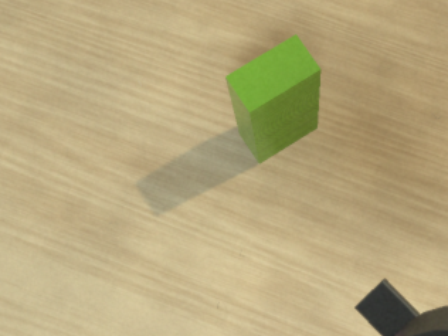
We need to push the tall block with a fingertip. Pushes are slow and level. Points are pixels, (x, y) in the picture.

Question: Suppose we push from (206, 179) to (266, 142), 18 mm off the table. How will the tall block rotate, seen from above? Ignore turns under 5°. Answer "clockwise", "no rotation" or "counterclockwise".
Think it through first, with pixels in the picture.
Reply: In the picture, it goes mostly right.
The center of mass is at (276, 104). Projected to the push's height, it's at (277, 122).
The push's line passes below the center of mass.
Pushing right, below the center of mass, turns it counterclockwise.
Answer: counterclockwise
